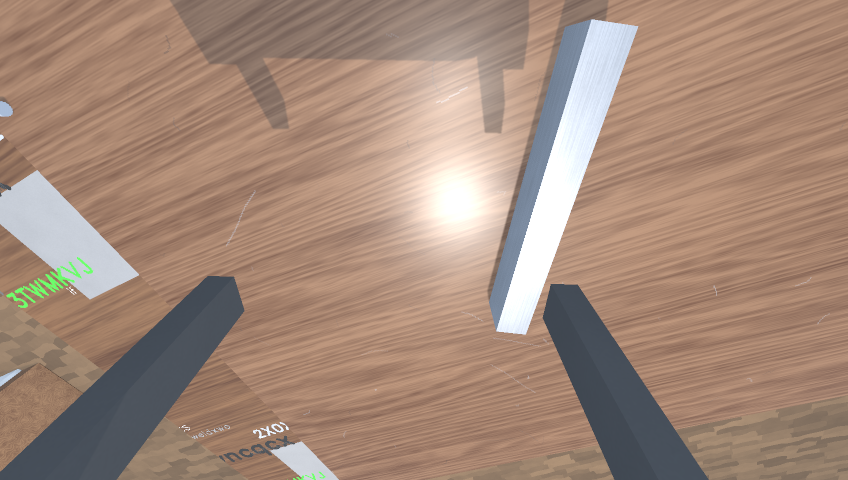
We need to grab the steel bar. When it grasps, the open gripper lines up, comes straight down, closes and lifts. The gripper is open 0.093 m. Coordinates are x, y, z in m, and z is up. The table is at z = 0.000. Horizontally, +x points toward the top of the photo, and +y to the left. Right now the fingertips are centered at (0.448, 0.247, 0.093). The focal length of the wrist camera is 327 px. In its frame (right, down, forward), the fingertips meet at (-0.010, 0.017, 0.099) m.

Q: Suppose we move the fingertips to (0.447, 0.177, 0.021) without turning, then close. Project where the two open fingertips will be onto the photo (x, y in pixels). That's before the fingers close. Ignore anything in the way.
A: (453, 206) and (640, 209)

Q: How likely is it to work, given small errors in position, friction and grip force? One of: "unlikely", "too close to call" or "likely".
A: likely
